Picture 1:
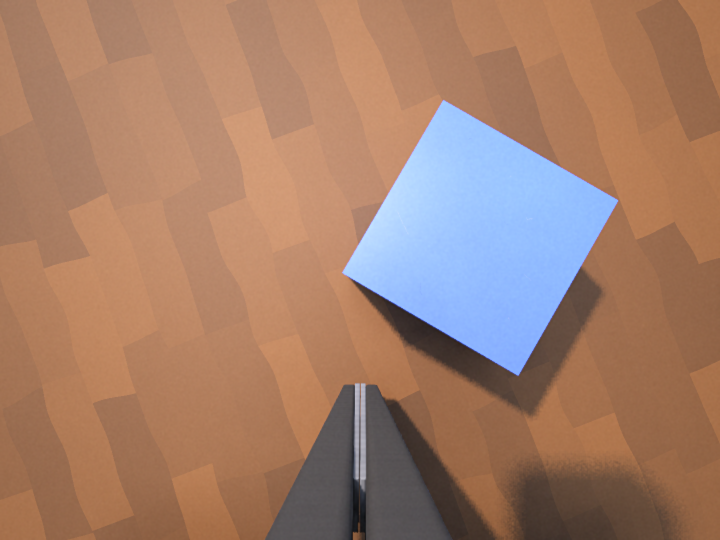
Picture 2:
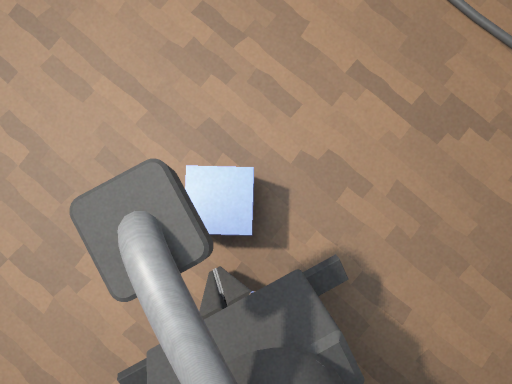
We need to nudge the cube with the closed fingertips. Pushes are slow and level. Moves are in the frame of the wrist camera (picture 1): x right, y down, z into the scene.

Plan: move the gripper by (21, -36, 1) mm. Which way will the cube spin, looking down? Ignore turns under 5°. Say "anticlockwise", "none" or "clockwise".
none

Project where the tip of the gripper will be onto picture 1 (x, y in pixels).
(441, 270)

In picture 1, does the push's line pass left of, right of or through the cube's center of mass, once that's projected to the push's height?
Through it

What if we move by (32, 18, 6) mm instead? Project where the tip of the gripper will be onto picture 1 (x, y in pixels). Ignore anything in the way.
(476, 470)

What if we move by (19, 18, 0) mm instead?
(435, 477)

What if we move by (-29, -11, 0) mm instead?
(246, 367)
